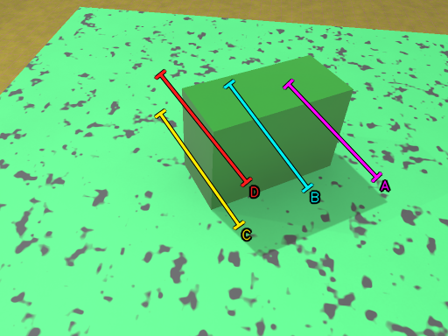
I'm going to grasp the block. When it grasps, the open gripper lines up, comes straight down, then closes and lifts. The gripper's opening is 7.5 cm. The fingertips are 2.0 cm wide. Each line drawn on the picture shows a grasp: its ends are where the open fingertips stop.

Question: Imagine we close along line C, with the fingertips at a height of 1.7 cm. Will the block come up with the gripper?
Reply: Yes
